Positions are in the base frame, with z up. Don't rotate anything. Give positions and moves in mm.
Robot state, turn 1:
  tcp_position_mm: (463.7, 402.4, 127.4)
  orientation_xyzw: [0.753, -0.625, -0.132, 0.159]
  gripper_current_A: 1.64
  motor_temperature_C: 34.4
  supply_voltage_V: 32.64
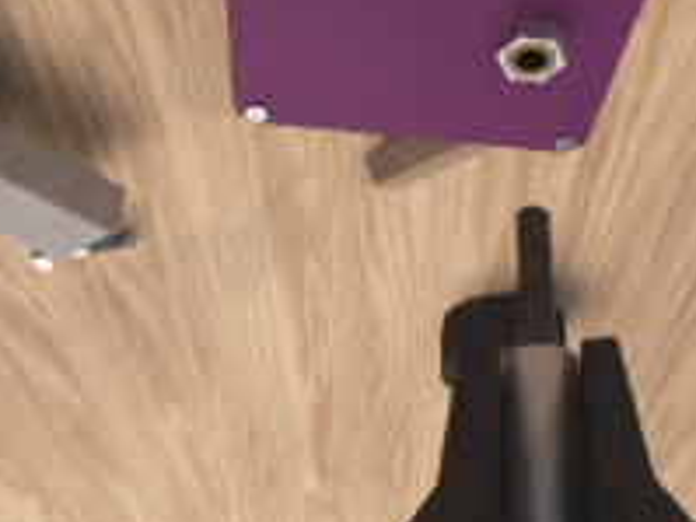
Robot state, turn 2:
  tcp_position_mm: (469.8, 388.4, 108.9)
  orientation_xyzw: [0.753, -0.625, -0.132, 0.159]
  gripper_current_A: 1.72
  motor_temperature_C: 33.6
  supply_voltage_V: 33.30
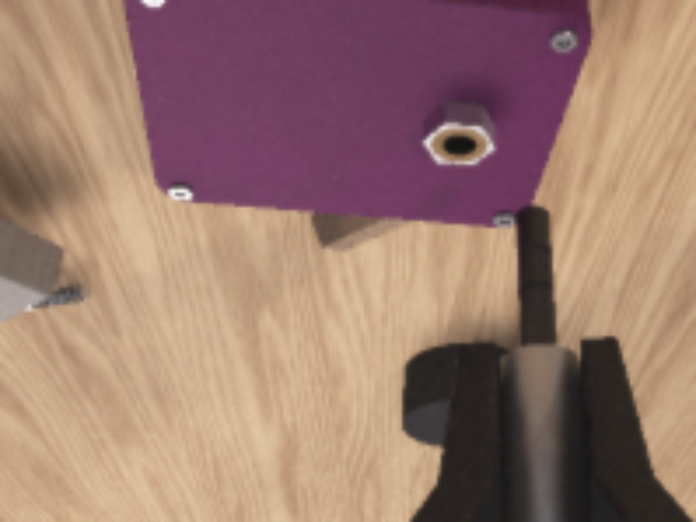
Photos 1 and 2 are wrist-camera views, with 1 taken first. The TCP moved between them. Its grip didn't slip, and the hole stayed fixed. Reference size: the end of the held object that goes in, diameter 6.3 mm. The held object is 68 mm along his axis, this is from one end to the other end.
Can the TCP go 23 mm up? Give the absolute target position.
(469.8, 388.4, 131.9)
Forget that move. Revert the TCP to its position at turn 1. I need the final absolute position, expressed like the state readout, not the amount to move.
(463.7, 402.4, 127.4)
